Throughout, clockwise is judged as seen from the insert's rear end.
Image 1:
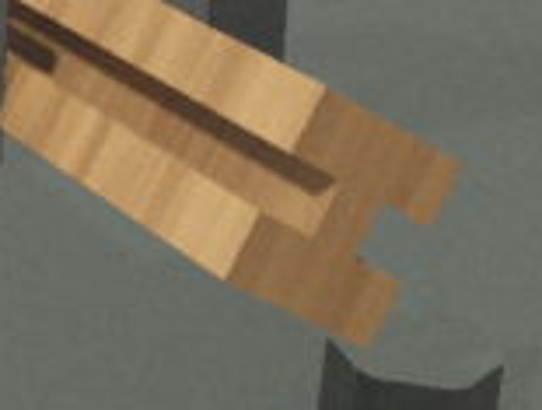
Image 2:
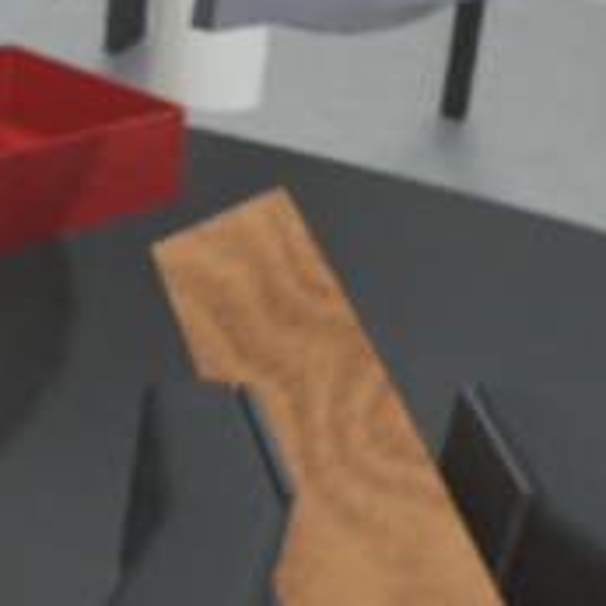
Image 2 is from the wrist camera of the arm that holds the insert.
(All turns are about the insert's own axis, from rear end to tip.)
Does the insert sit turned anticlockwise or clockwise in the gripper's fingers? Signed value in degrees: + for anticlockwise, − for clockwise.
30
